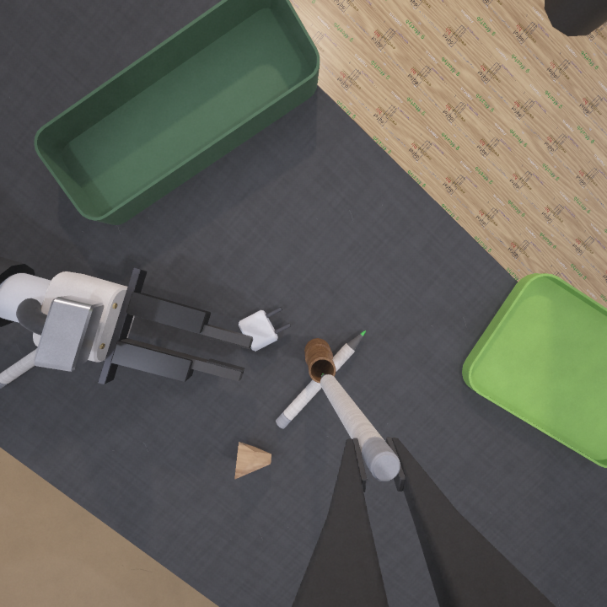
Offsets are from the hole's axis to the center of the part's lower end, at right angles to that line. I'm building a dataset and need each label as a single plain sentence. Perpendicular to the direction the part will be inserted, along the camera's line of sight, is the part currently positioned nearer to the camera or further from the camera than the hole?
It is positioned further from the camera.
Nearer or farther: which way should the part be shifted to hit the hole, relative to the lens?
Nearer
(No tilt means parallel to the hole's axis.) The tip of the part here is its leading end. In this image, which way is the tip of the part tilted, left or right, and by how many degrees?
Left, 6.7 degrees
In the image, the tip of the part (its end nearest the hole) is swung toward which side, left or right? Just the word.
left
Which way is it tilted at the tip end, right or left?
left
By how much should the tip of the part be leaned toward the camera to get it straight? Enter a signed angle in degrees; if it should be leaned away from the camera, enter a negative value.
2.8°
